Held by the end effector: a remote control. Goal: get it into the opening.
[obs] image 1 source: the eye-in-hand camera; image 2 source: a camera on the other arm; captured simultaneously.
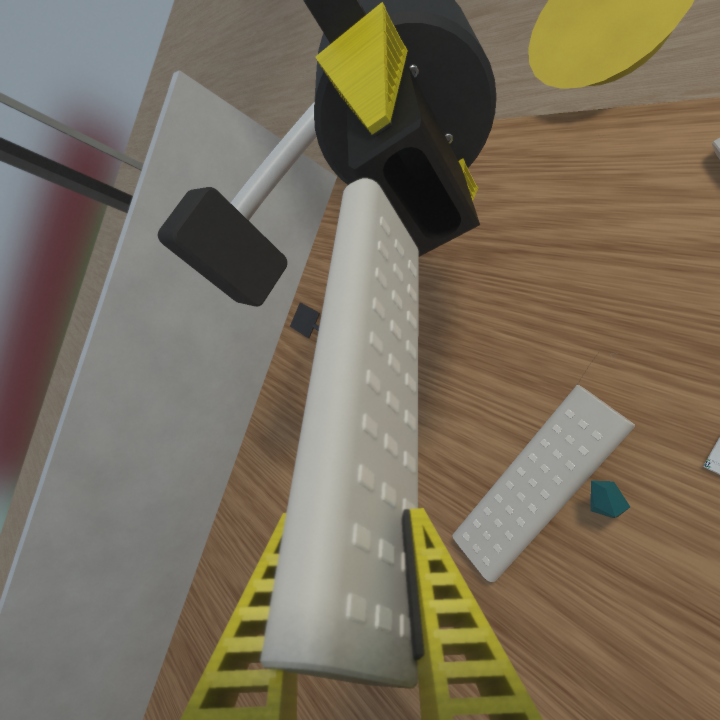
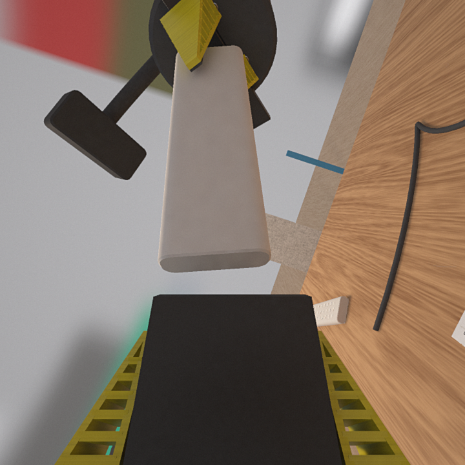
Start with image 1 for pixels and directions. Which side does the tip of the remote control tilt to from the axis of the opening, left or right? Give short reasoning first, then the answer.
Tip at (382, 225)
50 mm back along its center line: (374, 329)
If it were straight, that would be at (393, 328)
The difference has a component of 19.2 px left
At about 3.4 px/mm, that's 19.2 / 3.4 = 5.6 mm
Its back end leans asin(5.6 / 50) = 6° that way, so its tip points right
Answer: Right

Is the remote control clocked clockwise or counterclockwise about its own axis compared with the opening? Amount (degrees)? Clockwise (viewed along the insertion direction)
Clockwise, 3°

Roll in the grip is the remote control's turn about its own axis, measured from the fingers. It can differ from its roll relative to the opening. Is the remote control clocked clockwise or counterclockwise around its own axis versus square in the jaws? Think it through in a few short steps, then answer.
Across its tip, its midline runs from (368, 231) to (397, 218)
Square in the fingers, that would run from (365, 224) to (399, 225)
So it's rolled about 31° counterclockwise
Answer: Counterclockwise
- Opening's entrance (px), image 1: (424, 197)
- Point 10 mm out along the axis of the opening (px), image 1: (427, 213)
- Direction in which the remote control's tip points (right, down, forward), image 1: [0.08, -0.79, 0.60]
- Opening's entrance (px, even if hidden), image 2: (233, 312)
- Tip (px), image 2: (215, 262)
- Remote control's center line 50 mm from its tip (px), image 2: (212, 160)
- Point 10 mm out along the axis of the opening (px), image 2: (233, 287)
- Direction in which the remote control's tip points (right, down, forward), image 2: [0.05, 0.84, -0.53]
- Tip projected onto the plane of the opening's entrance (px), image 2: (213, 293)
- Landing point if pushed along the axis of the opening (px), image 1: (380, 205)
